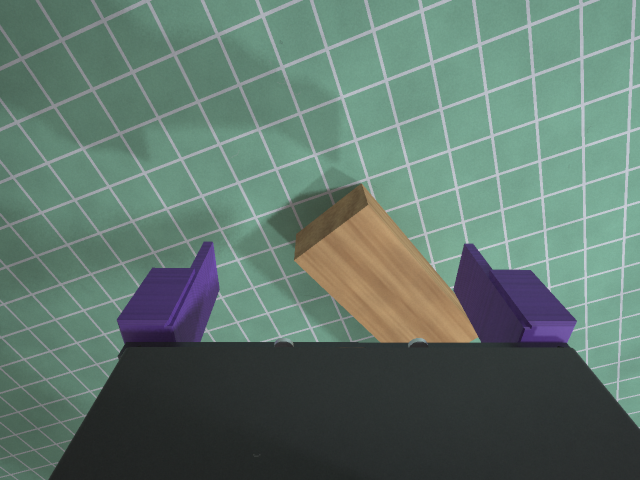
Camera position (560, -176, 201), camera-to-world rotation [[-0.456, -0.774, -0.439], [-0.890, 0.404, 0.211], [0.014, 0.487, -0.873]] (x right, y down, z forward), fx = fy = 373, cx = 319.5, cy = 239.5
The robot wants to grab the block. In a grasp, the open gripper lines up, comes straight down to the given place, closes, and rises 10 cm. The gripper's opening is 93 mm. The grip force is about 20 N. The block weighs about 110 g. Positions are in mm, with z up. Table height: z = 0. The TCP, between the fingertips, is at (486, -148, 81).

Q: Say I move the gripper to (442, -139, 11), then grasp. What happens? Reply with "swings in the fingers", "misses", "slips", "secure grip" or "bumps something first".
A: bumps something first
